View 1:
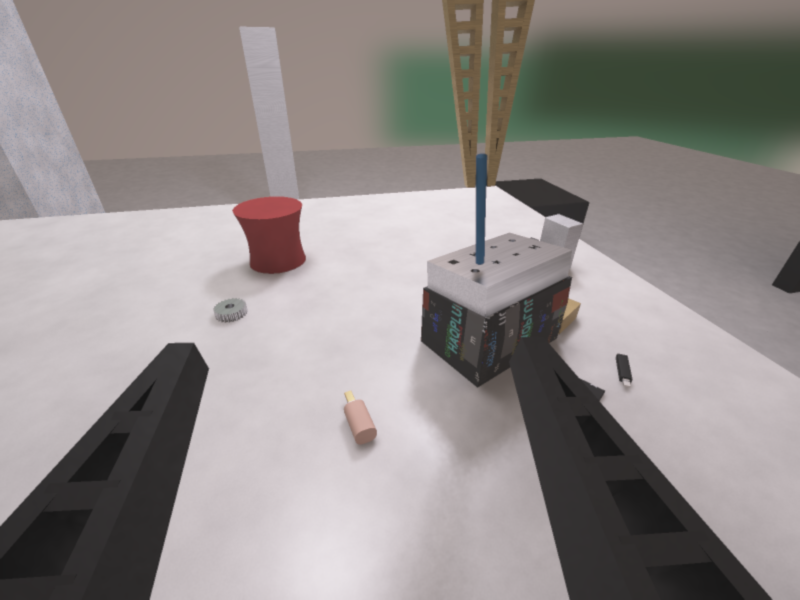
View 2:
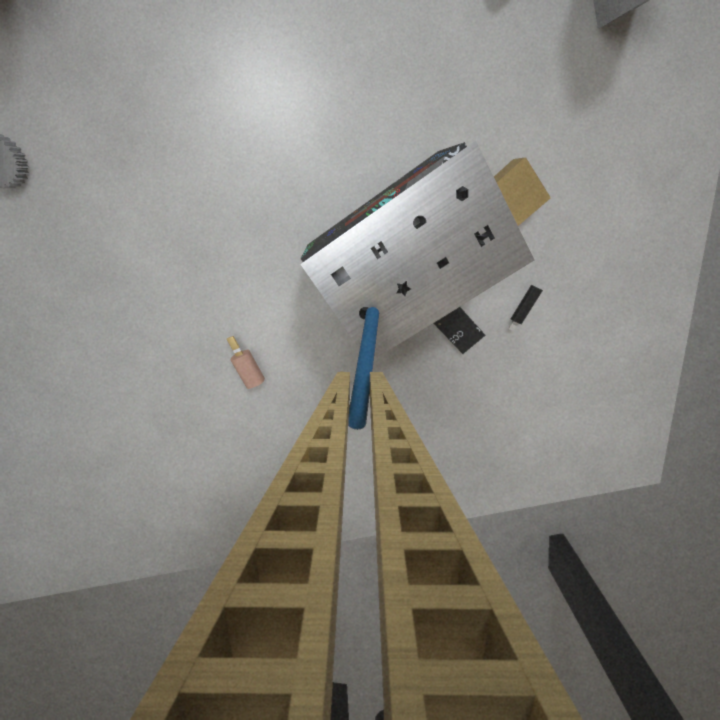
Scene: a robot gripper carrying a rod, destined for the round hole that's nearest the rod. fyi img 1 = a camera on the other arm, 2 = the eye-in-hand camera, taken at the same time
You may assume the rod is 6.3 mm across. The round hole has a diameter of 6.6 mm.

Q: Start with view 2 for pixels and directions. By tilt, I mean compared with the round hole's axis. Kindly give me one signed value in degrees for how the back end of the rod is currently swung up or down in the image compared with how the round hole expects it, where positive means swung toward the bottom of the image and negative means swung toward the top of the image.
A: +15°
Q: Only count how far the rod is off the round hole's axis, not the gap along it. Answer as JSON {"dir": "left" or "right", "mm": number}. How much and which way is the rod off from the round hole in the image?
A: {"dir": "right", "mm": 3.5}
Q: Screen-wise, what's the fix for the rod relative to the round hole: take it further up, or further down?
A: Take it further down on the screen.
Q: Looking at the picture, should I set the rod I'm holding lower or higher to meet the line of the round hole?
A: lower
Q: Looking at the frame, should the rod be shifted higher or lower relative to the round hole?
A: Lower
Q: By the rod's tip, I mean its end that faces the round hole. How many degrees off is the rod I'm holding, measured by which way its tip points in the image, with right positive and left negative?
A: 5°
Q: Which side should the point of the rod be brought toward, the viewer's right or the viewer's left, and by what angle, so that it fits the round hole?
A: The viewer's left, 5°
